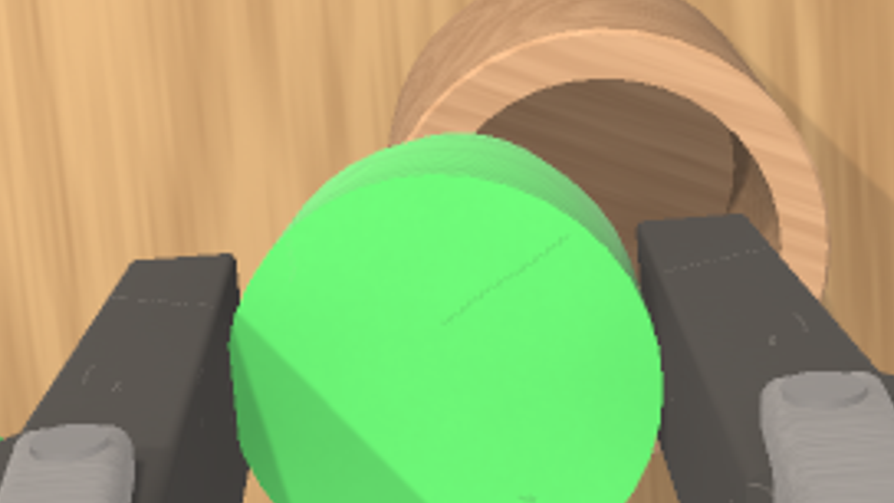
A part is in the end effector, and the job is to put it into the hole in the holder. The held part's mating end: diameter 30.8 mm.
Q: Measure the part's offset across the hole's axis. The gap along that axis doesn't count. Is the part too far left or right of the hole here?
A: left

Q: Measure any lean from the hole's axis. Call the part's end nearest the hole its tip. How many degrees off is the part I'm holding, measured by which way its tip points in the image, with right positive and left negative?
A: 3°

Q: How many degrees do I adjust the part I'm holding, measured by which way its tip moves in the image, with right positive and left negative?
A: -3°

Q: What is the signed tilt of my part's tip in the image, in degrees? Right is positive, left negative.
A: 3°
